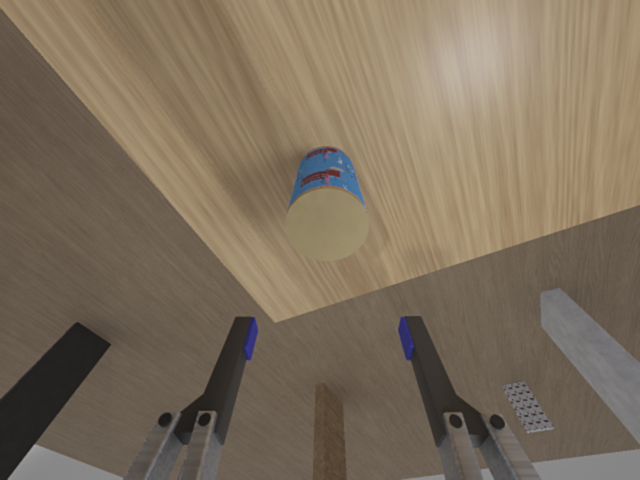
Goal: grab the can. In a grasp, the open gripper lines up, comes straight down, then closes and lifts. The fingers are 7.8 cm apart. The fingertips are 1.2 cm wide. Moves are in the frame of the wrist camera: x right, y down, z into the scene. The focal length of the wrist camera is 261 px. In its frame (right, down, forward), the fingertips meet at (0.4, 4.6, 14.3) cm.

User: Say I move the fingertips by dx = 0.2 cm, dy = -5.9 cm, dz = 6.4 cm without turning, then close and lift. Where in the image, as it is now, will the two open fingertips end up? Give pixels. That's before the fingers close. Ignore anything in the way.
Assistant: (278, 223) and (376, 222)

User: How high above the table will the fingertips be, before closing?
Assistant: 11.7 cm

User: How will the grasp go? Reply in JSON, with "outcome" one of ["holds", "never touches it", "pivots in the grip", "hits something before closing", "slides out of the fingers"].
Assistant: {"outcome": "holds"}
